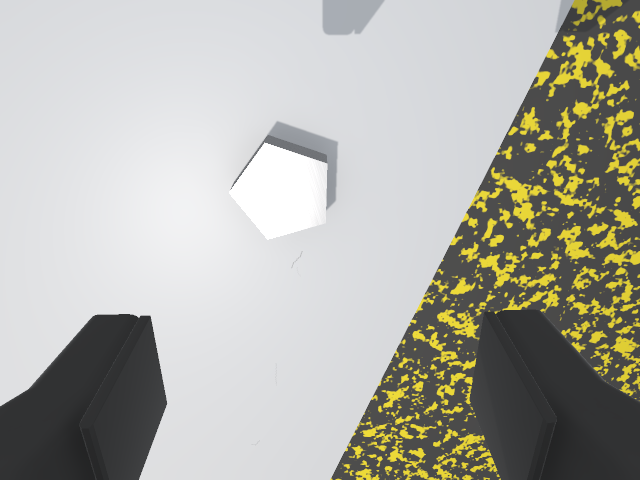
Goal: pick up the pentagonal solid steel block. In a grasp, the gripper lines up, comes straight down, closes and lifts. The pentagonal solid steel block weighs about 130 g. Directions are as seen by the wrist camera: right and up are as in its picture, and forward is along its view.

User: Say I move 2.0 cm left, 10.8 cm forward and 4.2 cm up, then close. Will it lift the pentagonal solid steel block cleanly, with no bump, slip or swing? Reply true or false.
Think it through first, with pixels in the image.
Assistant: Open fingertips: (198, 195) and (345, 194)
Their height above the table: 1.6 cm
Way in: clear.
Between the pads: nothing. They close 0.3 cm short of it.
Answer: false

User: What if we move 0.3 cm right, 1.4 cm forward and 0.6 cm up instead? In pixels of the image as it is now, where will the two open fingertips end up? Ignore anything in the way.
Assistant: (192, 316) and (467, 313)

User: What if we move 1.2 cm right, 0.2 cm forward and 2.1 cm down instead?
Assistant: (221, 465) and (531, 461)

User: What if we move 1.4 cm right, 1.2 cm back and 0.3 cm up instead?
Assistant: (218, 359) and (578, 354)

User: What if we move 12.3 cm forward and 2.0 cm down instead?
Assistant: (250, 337) and (387, 335)

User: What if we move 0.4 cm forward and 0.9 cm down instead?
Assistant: (166, 398) and (469, 395)

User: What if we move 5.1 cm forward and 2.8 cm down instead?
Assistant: (216, 409) and (421, 407)
